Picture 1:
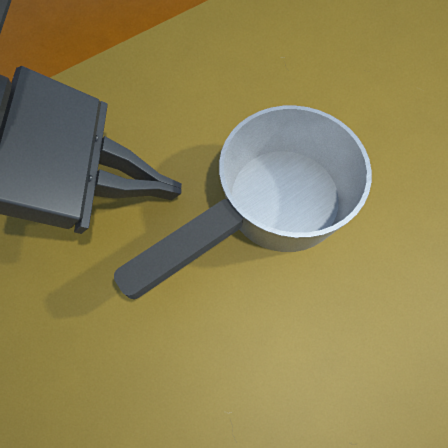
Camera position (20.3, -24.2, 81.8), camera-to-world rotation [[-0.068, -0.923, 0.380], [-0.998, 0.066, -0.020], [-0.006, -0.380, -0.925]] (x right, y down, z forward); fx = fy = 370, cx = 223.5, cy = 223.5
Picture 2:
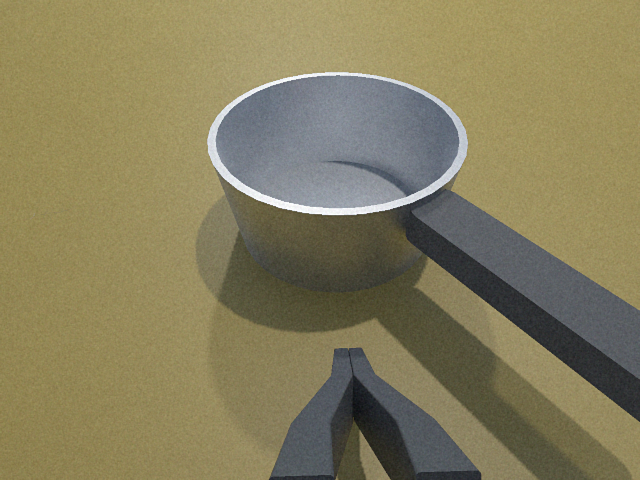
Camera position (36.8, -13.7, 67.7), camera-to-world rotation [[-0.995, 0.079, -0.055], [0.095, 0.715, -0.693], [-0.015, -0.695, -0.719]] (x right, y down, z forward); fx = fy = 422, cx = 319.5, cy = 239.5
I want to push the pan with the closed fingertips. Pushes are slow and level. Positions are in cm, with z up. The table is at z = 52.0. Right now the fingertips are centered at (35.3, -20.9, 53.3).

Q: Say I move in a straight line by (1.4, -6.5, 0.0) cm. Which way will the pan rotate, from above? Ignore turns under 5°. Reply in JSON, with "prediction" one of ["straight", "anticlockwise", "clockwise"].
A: {"prediction": "clockwise"}

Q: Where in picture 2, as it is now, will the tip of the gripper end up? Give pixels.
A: (299, 244)

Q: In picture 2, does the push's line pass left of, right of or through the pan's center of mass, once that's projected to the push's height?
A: Left of it

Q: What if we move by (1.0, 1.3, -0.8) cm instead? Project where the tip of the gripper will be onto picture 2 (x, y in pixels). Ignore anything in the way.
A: (325, 416)

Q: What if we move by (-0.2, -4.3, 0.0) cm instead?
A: (338, 277)
